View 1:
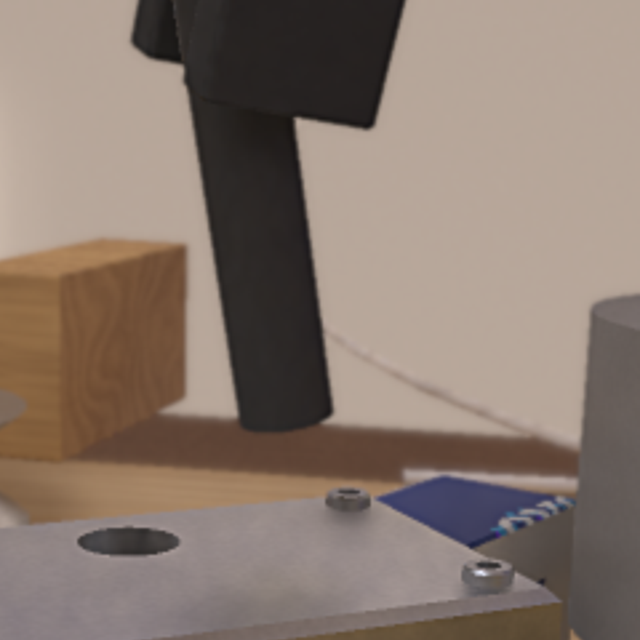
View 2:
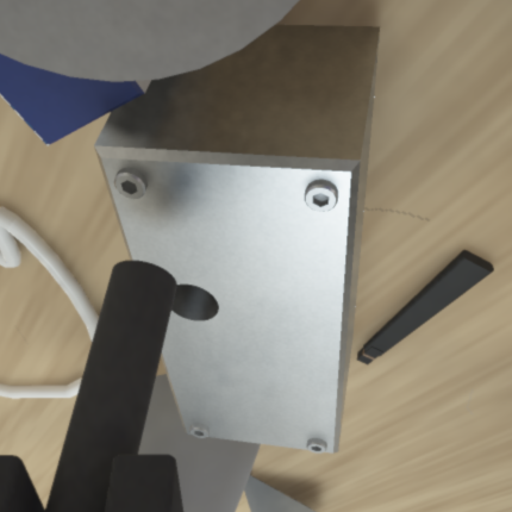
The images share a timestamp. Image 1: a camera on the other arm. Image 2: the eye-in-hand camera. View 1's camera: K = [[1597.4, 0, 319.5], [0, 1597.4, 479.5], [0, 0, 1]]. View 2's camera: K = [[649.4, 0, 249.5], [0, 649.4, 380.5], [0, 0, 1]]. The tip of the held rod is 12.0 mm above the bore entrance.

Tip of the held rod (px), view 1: (286, 417)
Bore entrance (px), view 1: (129, 541)
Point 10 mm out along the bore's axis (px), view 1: (129, 451)
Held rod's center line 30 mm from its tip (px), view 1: (248, 151)
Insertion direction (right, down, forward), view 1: [-0.03, 0.97, 0.24]
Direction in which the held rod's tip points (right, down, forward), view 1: [0.13, 0.93, 0.33]
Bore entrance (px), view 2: (191, 303)
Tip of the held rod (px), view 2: (144, 278)
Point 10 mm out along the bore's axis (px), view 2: (179, 342)
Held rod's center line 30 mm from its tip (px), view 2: (100, 450)
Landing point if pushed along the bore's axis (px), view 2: (163, 228)
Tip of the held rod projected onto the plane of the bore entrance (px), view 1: (283, 519)
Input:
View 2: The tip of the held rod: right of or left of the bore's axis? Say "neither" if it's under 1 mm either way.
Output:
Left
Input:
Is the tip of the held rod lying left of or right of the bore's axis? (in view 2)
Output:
Left
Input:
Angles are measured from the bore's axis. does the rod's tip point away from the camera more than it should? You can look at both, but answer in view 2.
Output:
no
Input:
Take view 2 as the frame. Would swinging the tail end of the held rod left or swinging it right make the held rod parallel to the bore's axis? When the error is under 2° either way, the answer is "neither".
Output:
Left
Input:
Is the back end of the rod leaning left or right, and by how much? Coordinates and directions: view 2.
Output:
Right, 5°
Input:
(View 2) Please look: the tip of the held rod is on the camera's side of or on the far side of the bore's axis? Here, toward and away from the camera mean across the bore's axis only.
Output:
Camera's side
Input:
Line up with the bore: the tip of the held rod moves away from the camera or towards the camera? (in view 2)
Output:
Away
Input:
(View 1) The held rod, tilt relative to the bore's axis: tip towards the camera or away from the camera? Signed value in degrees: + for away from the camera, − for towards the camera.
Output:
5
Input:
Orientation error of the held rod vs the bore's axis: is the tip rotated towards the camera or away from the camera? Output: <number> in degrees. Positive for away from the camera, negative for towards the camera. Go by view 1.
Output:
5
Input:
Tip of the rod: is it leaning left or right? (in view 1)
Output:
Right.
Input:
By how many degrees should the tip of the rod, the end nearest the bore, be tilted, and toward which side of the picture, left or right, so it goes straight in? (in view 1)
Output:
10° to the left
